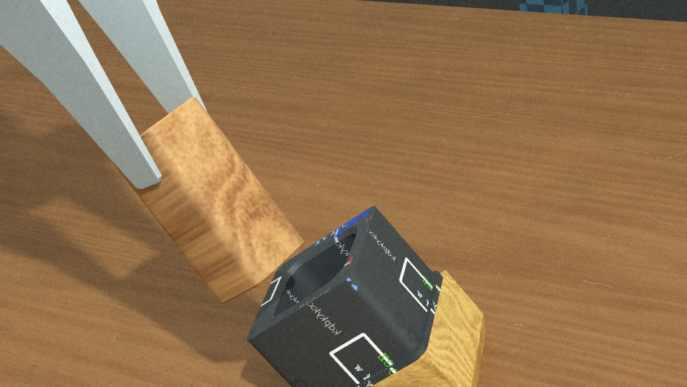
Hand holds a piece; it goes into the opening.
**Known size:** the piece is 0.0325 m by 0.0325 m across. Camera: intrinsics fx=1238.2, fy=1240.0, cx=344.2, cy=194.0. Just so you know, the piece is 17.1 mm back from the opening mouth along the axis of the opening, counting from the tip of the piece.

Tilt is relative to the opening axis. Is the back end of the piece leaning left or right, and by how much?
Right, 5°
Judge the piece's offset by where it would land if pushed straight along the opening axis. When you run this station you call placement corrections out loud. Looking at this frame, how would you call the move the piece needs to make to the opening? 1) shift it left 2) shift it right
2
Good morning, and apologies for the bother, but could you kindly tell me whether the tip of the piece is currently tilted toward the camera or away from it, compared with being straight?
Toward
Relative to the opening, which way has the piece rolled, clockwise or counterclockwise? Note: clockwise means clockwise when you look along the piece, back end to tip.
clockwise
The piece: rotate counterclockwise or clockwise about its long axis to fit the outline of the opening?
counterclockwise
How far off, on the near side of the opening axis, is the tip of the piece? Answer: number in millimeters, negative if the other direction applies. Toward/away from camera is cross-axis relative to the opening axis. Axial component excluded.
13.1
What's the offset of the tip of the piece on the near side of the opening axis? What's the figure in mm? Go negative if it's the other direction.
13.1
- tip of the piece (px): (263, 273)
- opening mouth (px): (312, 271)
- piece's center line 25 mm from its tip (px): (225, 223)
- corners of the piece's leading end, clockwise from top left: (218, 306), (263, 264), (307, 240), (262, 283)
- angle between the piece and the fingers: 10°
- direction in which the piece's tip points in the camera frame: [0.59, 0.80, 0.12]
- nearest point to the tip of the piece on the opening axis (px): (285, 241)
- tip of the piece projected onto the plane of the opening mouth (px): (291, 303)
